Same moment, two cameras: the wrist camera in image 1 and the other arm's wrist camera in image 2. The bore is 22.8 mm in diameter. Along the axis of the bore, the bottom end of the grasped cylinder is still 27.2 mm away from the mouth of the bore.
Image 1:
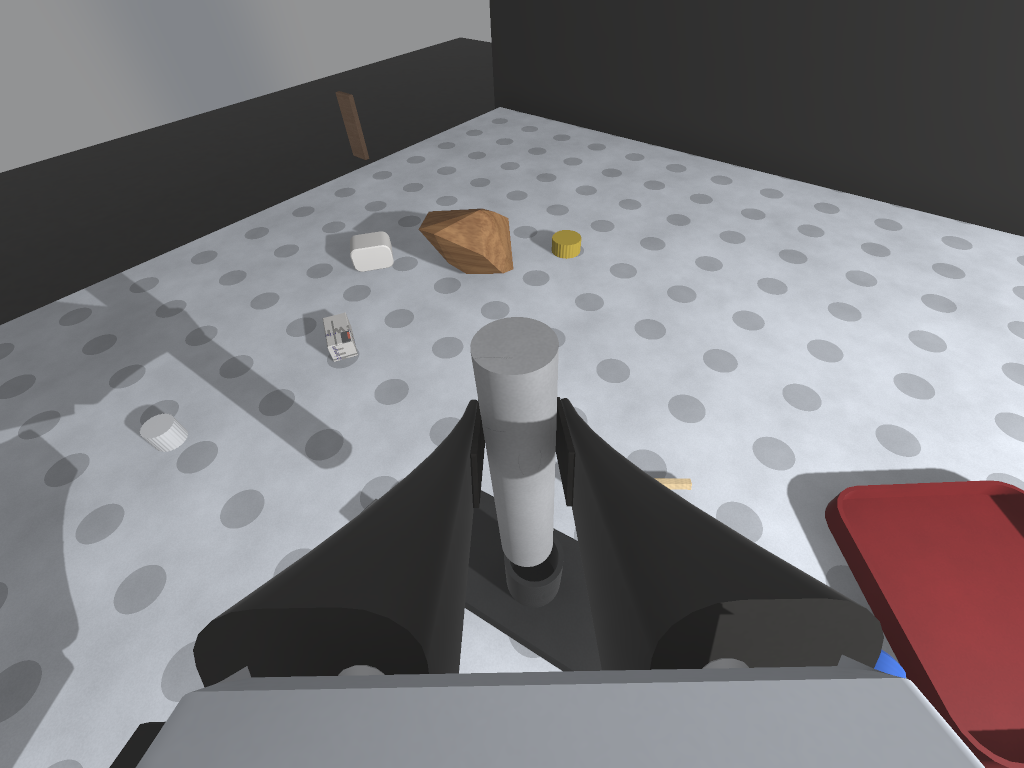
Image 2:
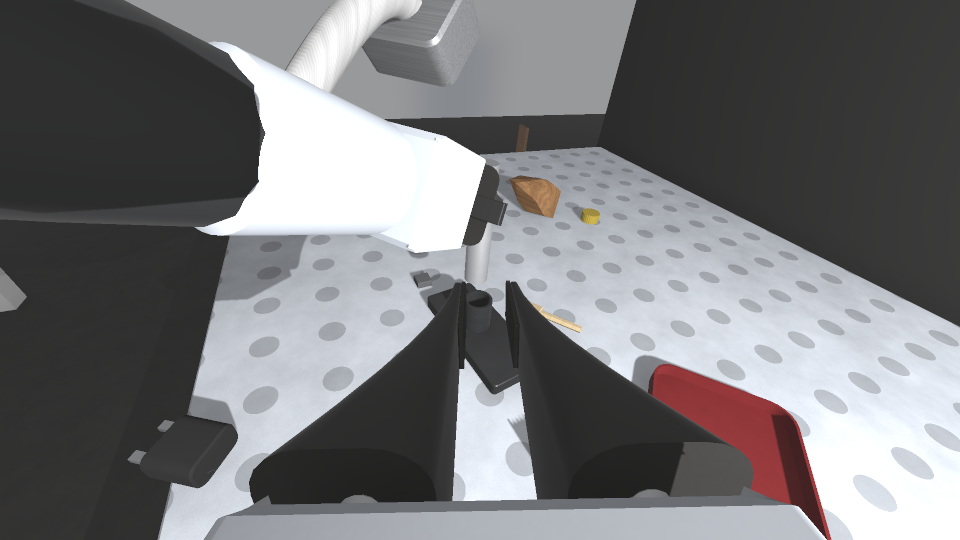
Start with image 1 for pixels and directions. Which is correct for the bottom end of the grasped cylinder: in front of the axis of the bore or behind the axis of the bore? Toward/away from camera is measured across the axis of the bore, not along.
In front
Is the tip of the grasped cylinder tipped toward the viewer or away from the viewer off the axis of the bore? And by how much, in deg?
Toward, 3°
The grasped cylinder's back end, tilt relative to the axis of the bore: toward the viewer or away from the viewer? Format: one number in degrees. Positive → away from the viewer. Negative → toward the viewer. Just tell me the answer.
3
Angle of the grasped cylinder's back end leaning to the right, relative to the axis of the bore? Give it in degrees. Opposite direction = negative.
-2
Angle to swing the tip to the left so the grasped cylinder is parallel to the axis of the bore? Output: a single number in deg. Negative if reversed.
2
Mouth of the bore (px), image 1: (533, 555)
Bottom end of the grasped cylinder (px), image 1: (527, 541)
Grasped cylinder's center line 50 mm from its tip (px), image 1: (522, 473)
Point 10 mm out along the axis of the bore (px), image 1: (534, 547)
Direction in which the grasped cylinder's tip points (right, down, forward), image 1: [0.05, 0.70, 0.72]
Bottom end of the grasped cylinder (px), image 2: (475, 277)
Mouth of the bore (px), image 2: (478, 299)
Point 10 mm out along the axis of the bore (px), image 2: (479, 291)
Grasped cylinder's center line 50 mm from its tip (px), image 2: (480, 228)
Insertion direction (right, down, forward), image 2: [-0.08, 0.80, 0.59]
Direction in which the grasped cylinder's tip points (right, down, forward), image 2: [-0.08, 0.83, 0.55]
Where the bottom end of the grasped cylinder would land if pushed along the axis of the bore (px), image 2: (473, 300)
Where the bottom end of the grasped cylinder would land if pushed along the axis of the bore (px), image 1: (527, 564)
